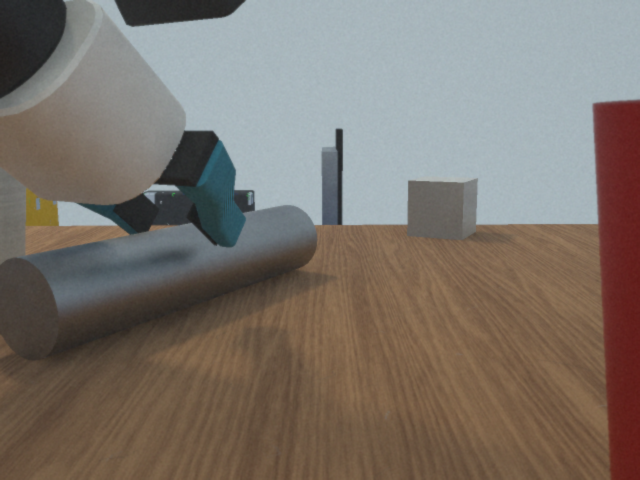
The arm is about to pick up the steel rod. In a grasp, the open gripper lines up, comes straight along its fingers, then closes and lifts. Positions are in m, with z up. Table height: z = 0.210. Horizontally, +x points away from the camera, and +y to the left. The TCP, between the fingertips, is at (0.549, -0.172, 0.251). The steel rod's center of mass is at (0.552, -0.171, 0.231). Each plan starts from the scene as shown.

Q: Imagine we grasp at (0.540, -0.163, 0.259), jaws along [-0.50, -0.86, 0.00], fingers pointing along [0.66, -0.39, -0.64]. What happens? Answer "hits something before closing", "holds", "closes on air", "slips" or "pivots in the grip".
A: closes on air

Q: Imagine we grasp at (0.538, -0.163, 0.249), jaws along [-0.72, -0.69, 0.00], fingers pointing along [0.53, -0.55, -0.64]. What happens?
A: It slips out of the fingers as they lift.

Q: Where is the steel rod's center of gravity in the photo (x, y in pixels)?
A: (188, 264)

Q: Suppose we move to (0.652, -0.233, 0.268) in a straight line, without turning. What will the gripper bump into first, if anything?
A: Nothing
